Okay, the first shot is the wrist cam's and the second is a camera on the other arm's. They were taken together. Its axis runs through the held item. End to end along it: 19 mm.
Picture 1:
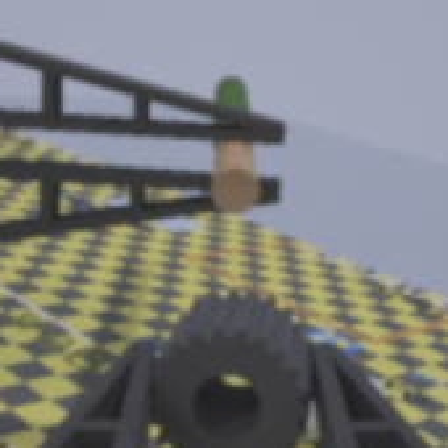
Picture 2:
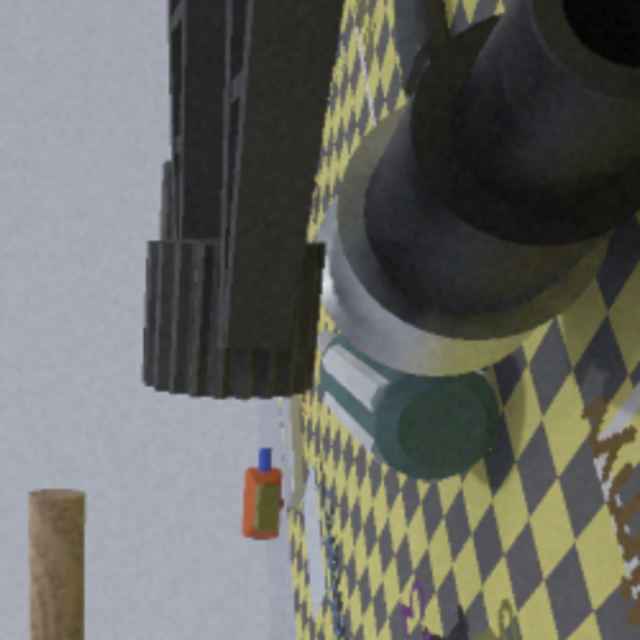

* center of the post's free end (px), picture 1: (235, 191)
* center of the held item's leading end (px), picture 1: (240, 357)
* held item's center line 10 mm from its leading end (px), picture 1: (233, 381)
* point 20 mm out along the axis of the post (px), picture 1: (236, 218)
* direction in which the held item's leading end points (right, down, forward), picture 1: [0.13, -0.22, 0.97]
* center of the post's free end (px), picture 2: (56, 493)
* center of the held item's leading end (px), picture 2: (226, 384)
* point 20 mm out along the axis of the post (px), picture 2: (56, 351)
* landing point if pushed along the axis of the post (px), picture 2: (221, 490)
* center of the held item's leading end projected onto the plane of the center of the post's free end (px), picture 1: (239, 324)

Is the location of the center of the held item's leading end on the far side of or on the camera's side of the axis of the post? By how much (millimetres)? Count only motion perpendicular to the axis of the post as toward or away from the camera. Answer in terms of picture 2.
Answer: 4.5 mm to the far side

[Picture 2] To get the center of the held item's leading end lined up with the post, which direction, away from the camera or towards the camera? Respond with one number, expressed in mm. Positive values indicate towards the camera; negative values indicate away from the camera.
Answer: 4.5

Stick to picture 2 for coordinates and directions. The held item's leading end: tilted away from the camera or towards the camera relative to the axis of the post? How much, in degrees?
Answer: 7 deg away

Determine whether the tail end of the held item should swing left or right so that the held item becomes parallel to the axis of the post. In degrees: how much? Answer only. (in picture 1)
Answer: 7 deg right

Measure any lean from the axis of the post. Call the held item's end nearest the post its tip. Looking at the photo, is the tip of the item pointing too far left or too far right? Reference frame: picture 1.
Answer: It's pointing too far right.
